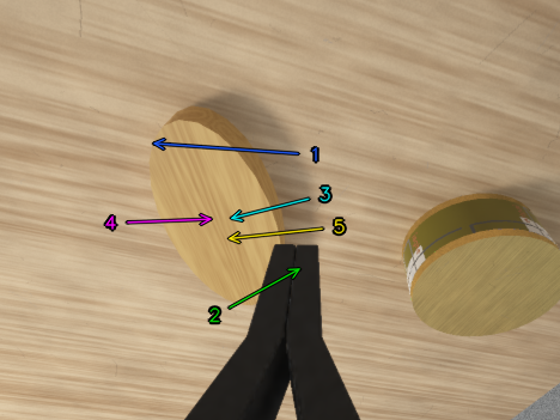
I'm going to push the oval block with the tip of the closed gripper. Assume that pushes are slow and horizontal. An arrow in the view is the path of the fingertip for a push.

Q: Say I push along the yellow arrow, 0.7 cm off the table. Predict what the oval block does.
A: It slides, and turns clockwise by about 15° (seen from above).
